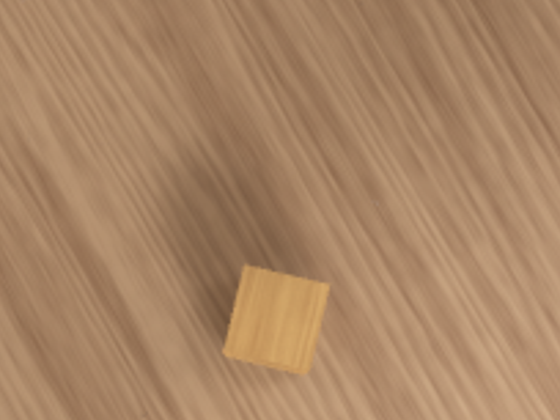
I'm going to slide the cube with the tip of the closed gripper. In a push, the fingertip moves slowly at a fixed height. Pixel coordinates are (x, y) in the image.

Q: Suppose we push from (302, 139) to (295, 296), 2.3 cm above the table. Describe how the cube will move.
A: It slides, and turns clockwise by about 25° (seen from above).
